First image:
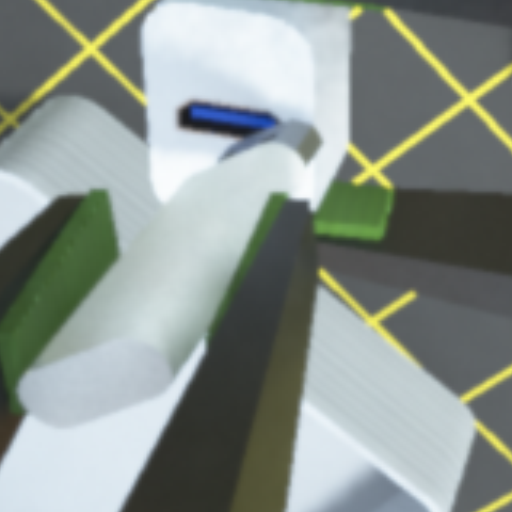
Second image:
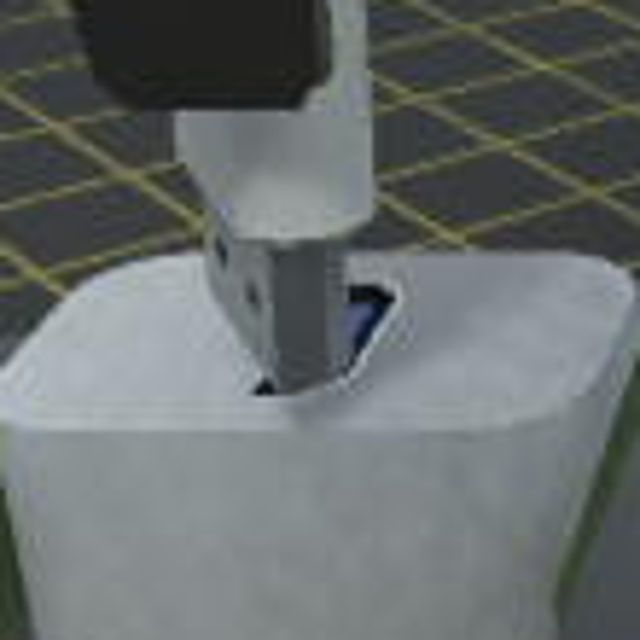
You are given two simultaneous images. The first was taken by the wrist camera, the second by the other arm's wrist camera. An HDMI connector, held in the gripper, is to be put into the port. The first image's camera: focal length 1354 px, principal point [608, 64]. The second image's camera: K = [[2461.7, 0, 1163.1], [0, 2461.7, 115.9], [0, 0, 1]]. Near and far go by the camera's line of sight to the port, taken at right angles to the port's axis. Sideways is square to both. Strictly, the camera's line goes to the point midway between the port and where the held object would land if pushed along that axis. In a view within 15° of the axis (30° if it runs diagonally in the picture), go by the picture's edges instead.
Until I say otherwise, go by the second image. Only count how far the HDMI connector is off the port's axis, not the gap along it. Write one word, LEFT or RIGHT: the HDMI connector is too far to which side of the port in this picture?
LEFT
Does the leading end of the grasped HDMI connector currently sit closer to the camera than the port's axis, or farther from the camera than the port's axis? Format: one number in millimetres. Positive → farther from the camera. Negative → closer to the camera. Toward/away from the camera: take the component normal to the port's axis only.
-5.9
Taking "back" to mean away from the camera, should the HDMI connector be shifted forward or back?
back
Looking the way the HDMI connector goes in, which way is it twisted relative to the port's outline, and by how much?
Counterclockwise, 34°
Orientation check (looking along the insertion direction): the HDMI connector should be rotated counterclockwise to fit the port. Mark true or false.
False
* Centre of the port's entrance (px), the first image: [231, 121]
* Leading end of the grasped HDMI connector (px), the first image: [270, 145]
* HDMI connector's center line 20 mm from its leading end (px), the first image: [207, 230]
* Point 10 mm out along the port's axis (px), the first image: [201, 164]
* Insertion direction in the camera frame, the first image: [0.12, -0.50, 0.86]
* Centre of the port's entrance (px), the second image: [332, 336]
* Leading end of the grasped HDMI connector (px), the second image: [284, 336]
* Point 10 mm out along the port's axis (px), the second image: [310, 179]
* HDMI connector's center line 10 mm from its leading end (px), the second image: [273, 169]
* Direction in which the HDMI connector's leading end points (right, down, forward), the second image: [-0.07, 0.93, 0.36]
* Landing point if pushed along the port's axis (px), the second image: [292, 389]
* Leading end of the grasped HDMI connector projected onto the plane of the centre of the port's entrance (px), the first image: [279, 131]
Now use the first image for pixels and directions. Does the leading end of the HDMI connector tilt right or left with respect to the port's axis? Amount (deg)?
3 degrees right
